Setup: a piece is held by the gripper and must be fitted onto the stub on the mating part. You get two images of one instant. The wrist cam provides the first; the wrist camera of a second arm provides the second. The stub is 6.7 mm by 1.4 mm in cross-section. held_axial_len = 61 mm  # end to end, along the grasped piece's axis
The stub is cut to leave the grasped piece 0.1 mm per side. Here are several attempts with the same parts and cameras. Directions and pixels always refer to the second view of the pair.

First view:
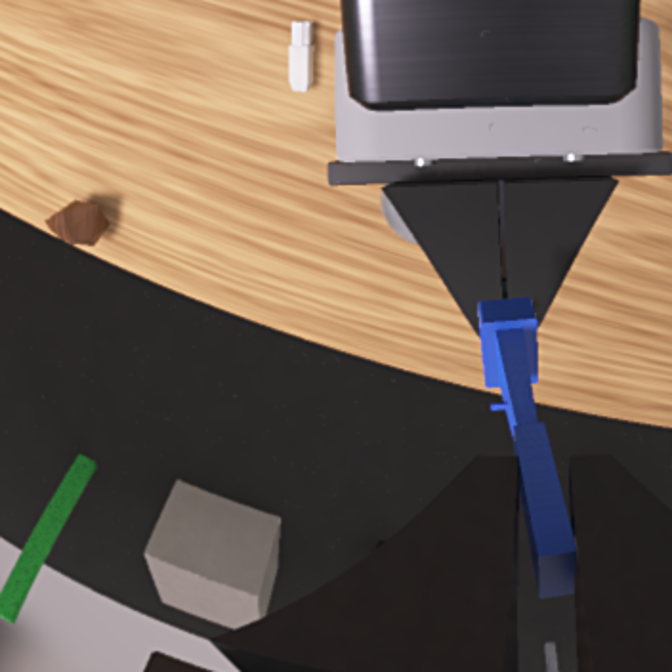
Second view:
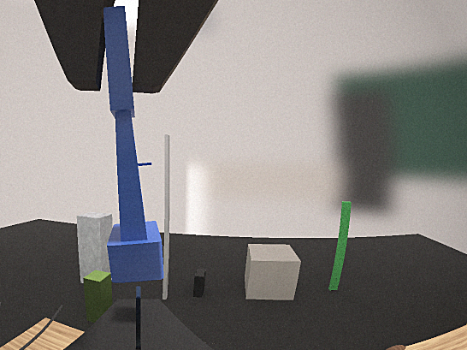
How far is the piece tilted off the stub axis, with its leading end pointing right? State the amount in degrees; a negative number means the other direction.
+5
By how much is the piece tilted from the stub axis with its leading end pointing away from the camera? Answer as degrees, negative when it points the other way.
0
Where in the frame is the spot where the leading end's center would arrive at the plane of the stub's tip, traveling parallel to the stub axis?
[137, 307]

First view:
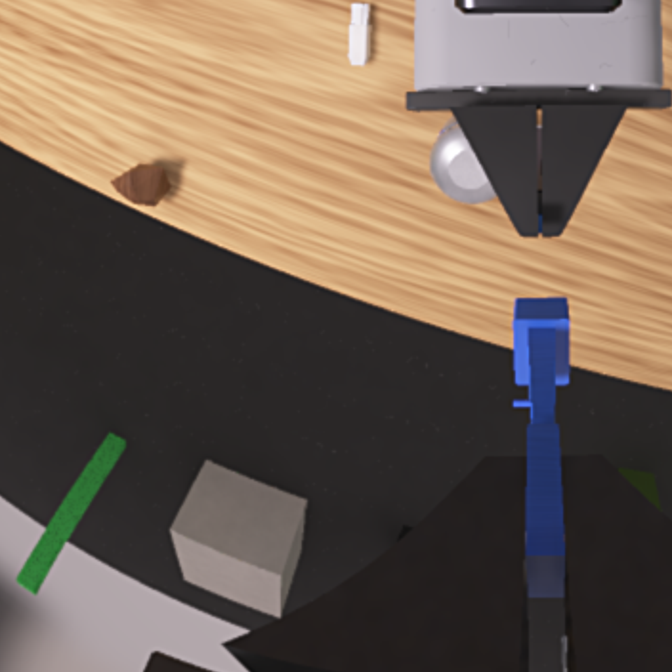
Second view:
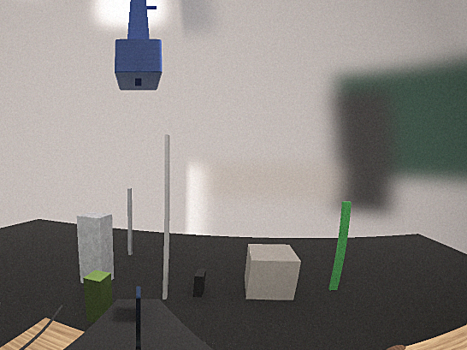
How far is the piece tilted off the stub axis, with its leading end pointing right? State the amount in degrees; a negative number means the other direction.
0
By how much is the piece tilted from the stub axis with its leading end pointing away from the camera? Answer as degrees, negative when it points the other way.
0
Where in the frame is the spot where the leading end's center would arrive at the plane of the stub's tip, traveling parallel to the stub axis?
[138, 291]

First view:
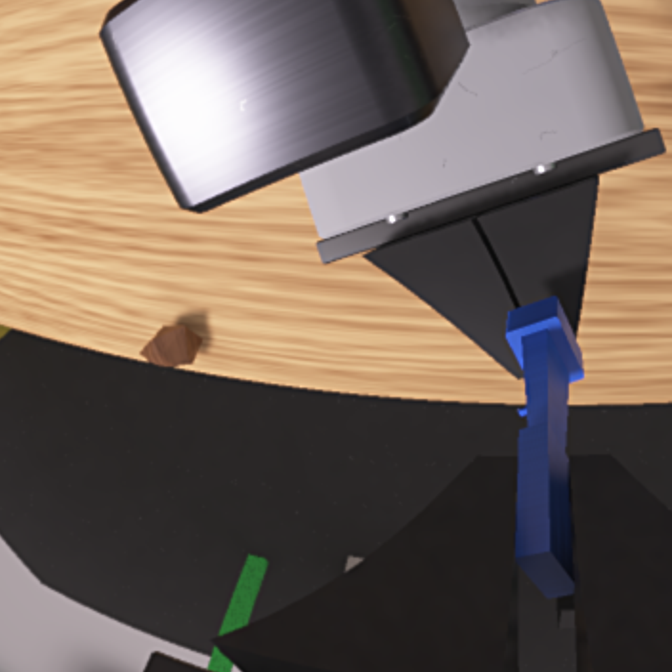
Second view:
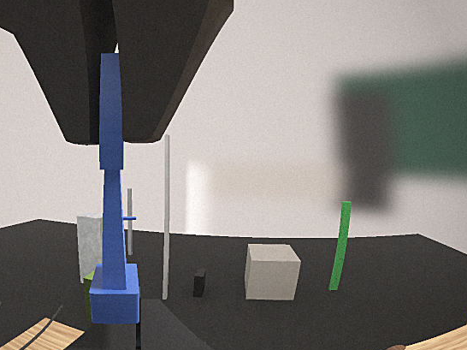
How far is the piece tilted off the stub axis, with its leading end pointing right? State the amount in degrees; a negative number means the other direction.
0
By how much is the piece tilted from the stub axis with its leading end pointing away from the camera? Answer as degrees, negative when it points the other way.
0
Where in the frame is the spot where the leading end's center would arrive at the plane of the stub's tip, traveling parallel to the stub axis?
[116, 306]

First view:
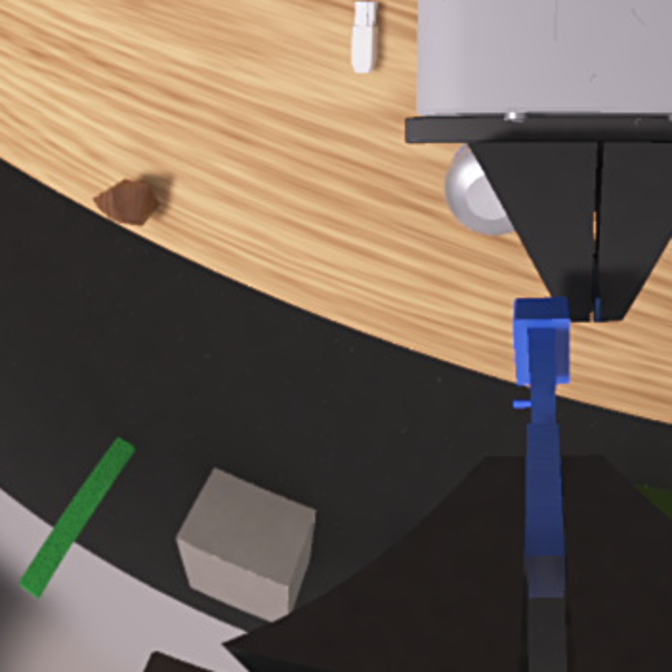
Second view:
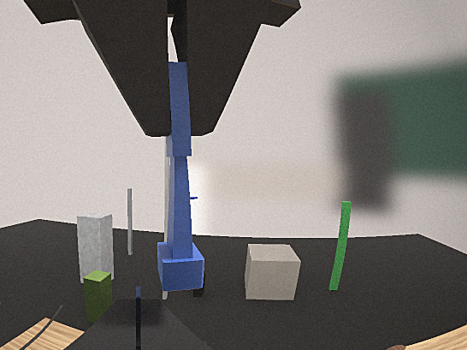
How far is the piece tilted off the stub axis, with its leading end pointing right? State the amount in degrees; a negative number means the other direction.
+2
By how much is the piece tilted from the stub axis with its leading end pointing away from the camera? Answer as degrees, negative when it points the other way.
0
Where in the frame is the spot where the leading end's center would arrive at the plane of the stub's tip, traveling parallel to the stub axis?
[177, 285]

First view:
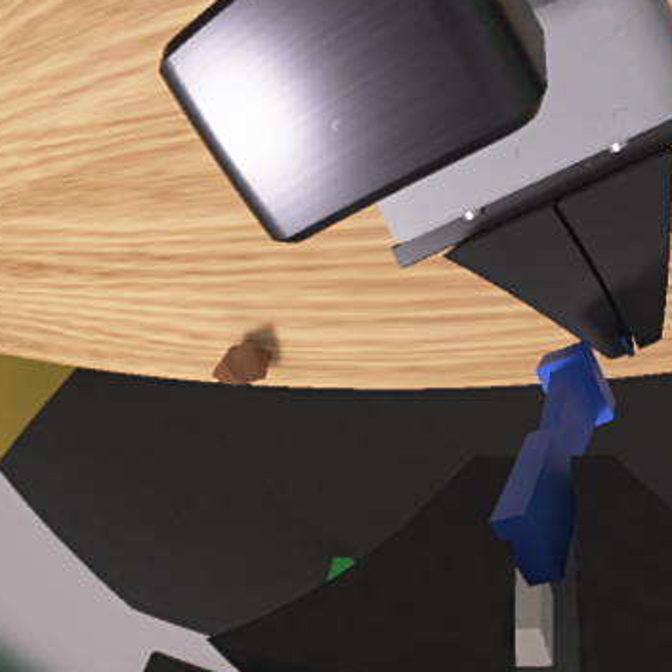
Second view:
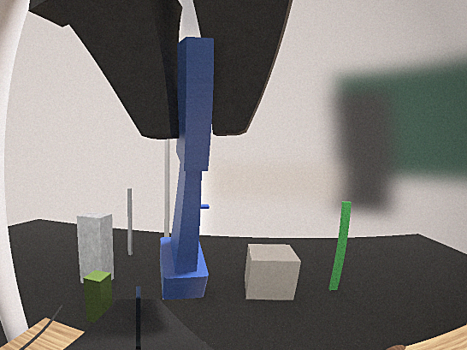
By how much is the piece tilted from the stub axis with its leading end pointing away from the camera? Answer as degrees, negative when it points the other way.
+20
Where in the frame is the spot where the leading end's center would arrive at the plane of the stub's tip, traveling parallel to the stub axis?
[179, 289]
